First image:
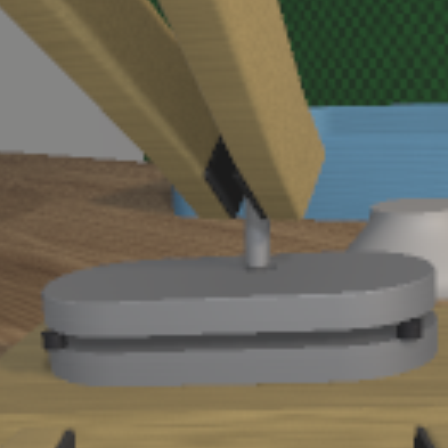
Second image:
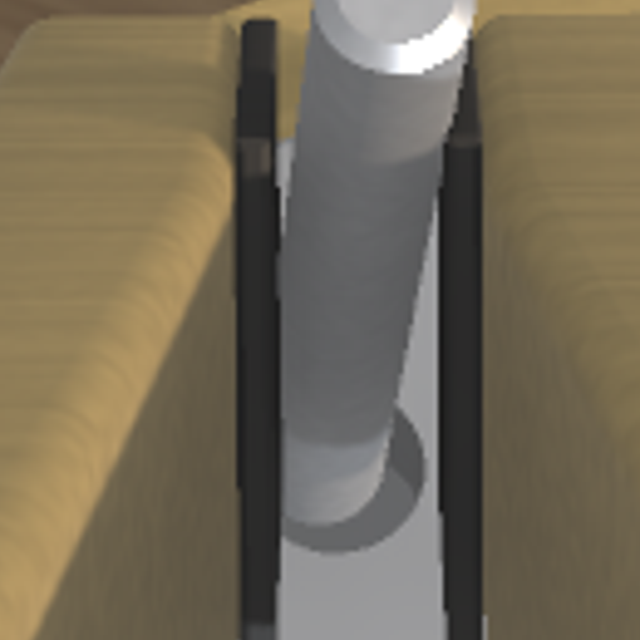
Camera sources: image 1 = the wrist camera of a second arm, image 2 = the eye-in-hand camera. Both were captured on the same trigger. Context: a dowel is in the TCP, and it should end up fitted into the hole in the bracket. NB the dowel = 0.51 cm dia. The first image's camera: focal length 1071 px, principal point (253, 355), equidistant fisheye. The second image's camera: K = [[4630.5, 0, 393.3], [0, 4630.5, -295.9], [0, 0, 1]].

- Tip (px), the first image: (257, 266)
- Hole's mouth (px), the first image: (261, 268)
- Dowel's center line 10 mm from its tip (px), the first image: (257, 219)
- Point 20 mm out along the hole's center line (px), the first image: (254, 173)
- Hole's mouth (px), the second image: (335, 468)
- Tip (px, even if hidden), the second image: (316, 468)
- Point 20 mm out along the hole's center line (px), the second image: (331, 261)
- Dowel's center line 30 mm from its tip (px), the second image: (370, 144)
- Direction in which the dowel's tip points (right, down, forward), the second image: [-0.07, 0.50, 0.86]
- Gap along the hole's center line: 0 mm
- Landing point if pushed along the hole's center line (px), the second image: (316, 471)
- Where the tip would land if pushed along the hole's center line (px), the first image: (257, 268)
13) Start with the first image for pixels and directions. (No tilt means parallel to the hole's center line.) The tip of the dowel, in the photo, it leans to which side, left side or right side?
left
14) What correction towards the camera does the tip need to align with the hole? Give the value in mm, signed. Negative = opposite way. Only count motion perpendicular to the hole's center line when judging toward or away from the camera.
0
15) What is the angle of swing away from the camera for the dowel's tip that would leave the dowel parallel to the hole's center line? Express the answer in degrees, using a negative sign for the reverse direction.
-2.2
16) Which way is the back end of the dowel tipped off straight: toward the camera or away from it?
The back end is tipped toward the camera.
